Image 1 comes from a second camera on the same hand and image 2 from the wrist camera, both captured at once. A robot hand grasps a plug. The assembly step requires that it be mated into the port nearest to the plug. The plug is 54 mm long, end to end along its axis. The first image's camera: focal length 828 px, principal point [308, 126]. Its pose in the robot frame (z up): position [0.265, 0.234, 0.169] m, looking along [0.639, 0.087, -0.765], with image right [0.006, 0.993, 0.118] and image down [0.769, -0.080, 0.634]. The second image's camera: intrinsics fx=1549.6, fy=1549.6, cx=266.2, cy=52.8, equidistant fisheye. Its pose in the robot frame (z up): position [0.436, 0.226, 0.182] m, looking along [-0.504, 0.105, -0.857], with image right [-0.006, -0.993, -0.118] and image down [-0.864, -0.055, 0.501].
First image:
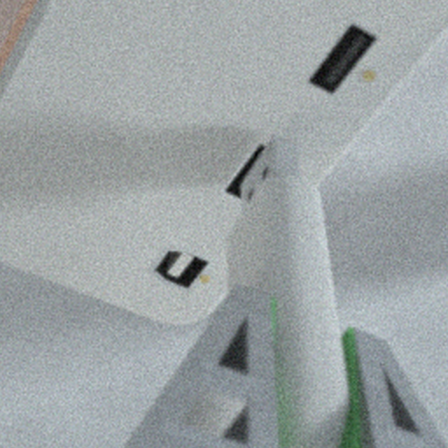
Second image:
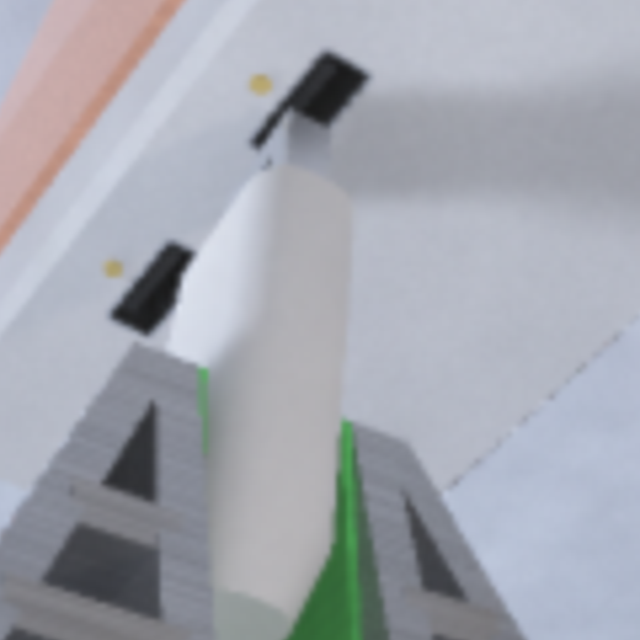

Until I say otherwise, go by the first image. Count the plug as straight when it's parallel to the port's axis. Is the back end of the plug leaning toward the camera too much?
No
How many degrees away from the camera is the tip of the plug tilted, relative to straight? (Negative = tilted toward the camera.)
-2°
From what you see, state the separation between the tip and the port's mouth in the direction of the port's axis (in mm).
3 mm
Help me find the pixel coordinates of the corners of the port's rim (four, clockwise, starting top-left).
[260, 143], [284, 155], [247, 202], [223, 191]
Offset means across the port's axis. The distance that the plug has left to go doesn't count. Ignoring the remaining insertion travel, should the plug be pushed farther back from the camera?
Yes.
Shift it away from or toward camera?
Away
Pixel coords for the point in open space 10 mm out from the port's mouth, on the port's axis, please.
[252, 213]
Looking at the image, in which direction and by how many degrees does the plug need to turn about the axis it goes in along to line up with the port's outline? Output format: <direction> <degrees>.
clockwise 4
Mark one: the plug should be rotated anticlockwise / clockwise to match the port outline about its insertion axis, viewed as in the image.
clockwise
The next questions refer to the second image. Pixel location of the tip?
[278, 165]
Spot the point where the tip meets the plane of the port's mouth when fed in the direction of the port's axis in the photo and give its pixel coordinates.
[279, 146]
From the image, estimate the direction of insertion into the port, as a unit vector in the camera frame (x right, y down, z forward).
[0.03, -0.55, 0.83]
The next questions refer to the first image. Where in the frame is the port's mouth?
[253, 173]
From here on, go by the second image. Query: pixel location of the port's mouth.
[309, 110]
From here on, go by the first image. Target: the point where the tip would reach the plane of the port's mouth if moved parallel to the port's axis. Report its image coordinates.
[268, 153]
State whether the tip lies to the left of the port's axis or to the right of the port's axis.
right
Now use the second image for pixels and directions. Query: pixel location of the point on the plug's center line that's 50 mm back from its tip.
[216, 605]
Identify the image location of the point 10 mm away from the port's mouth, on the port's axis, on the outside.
[308, 178]
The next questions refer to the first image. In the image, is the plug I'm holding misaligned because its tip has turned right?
No
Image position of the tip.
[268, 164]
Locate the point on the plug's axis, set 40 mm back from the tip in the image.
[284, 373]
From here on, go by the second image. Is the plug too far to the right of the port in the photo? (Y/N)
N
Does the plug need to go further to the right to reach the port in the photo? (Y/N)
Y
